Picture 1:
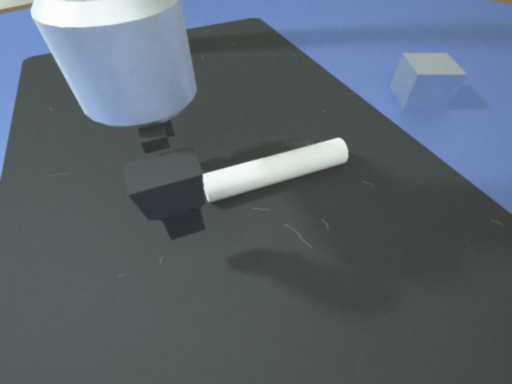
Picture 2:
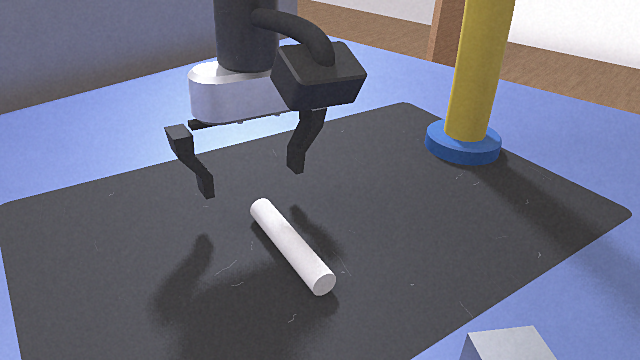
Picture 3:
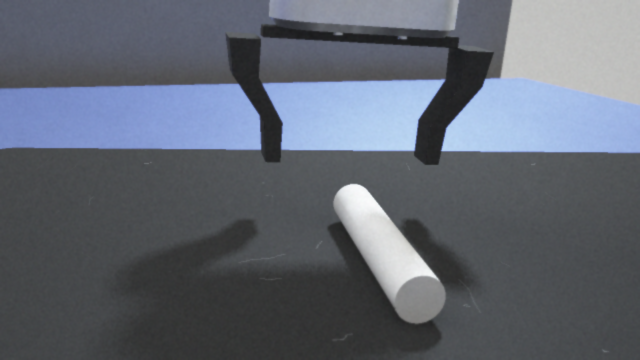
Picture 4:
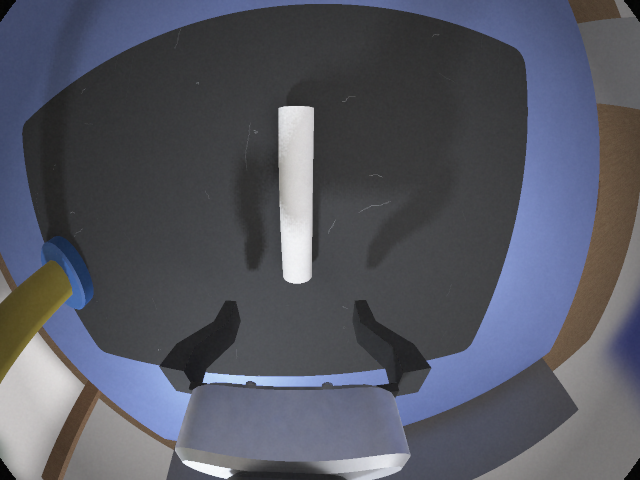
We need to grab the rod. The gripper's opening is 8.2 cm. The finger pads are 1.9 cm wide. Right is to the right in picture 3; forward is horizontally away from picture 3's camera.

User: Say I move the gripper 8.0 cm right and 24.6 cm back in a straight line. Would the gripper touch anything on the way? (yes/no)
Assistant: yes
